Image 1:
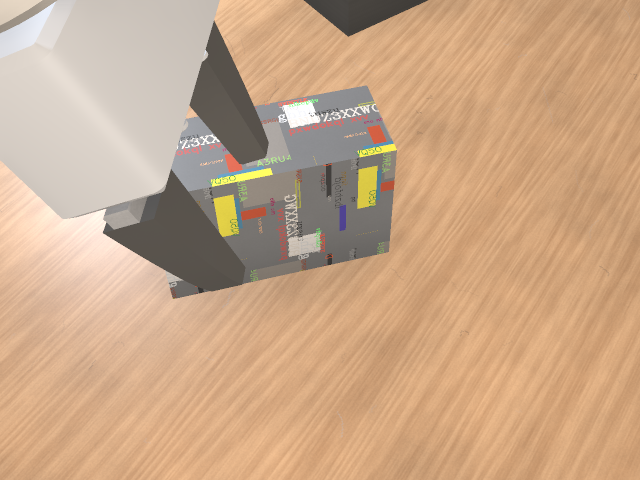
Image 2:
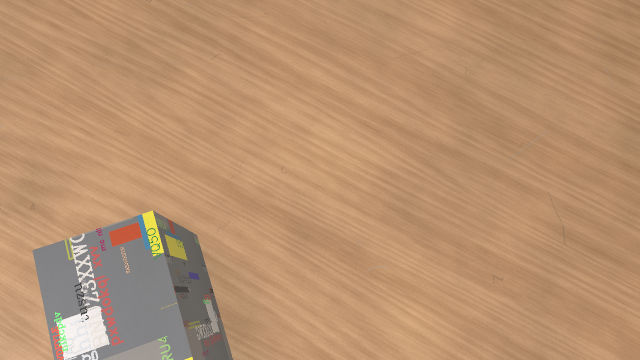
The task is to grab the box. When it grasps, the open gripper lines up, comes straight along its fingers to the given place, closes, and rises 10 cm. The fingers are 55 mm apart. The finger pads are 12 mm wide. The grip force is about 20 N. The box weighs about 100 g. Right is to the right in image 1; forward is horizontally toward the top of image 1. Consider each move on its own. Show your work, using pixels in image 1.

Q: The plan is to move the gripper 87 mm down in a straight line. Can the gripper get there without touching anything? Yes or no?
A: Path of the gripper's tip: (243, 213) to (260, 339)
Height above the table: 106 mm to 19 mm
After 55 mm, a finger hits the box at (221, 184).
Answer: No

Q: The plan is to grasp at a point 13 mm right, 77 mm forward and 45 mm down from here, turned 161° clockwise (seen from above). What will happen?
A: Open fingertips: (277, 116) and (302, 194)
Their height above the table: 61 mm
Way in: clear.
The fingers overlap it by 17 mm from their tips.
Width at the pads: 47 mm
Once gripped, the pads press on it head-on.
Weight: about 100 g
Center of mass: (268, 193)
The pads can hold that.
Answer: It's held firmly, and lifts cleanly.

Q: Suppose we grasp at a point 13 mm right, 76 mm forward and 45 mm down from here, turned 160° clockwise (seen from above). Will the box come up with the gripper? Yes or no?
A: Open fingertips: (276, 118) and (304, 196)
Their height above the table: 61 mm
Way in: clear.
The fingers overlap it by 18 mm from their tips.
Width at the pads: 46 mm
Once gripped, the pads press on it head-on.
Weight: about 100 g
Center of mass: (268, 193)
The pads can hold that.
Answer: Yes

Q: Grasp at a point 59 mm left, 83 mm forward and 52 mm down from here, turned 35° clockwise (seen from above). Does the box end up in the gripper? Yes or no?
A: Open fingertips: (99, 189) and (183, 128)
Their height above the table: 54 mm
Way in: clear.
The fingers overlap it by 12 mm from their tips.
They only catch its edge, so the first finger pushes it aside.
Answer: No

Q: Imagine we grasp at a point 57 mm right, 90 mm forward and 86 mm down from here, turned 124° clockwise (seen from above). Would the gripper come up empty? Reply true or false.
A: Open fingertips: (336, 168) and (420, 215)
Their height above the table: 21 mm
Way in: a finger hits the box at (336, 149).
Answer: true

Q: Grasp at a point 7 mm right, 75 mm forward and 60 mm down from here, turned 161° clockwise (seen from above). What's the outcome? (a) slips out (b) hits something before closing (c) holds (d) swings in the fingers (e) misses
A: Open fingertips: (266, 141) and (289, 219)
Their height above the table: 47 mm
Way in: clear.
The fingers overlap it by 34 mm from their tips.
Width at the pads: 47 mm
Once gripped, the pads press on it head-on.
Weight: about 100 g
Center of mass: (268, 193)
The pads can hold that.
Answer: c
